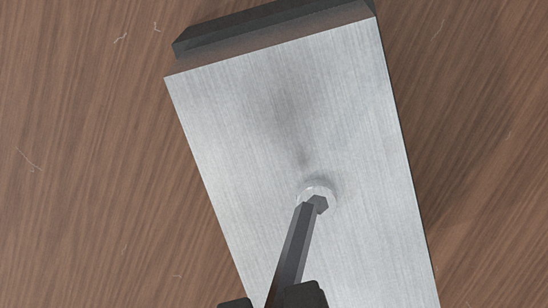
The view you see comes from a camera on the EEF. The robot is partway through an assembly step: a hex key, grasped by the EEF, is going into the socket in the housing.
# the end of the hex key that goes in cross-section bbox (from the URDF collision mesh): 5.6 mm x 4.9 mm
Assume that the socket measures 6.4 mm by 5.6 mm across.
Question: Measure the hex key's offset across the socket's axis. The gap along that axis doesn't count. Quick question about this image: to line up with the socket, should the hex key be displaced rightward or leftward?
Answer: It should be displaced rightward.
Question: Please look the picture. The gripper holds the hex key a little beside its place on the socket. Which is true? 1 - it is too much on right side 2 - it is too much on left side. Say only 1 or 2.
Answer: 2
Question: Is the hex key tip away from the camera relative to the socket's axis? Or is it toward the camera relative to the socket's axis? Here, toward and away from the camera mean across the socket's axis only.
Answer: toward
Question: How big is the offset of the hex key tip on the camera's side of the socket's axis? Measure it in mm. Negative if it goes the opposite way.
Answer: 4
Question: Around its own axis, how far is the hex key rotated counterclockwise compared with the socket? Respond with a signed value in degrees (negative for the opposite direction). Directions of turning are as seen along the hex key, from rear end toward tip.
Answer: 1
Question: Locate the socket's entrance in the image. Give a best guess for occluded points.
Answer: (317, 204)
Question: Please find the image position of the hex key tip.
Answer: (306, 210)
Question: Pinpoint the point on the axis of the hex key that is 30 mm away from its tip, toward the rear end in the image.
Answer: (285, 284)
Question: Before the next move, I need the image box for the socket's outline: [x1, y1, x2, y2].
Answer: [305, 194, 328, 214]
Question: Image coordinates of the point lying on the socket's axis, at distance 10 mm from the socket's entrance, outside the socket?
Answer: (318, 224)
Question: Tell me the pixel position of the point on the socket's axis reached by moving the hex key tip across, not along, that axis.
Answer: (318, 224)
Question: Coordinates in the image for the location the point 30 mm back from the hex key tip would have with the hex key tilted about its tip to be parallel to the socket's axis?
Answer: (309, 285)
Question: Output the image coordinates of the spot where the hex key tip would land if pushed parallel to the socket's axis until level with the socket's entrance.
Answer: (305, 191)
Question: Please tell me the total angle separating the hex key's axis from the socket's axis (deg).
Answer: 9°
